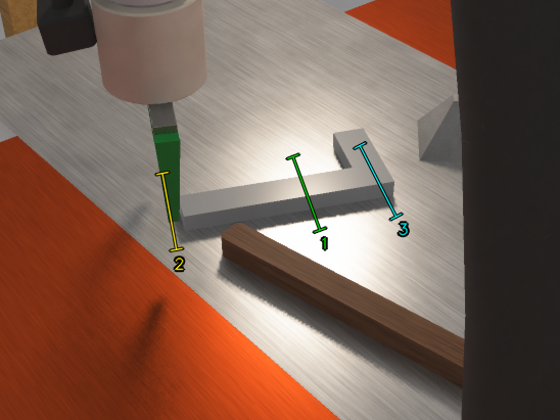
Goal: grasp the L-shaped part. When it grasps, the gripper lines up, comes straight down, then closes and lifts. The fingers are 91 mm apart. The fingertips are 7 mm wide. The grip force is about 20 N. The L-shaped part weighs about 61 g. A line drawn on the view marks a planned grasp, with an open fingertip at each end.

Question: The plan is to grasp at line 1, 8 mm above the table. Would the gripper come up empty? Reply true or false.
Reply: false
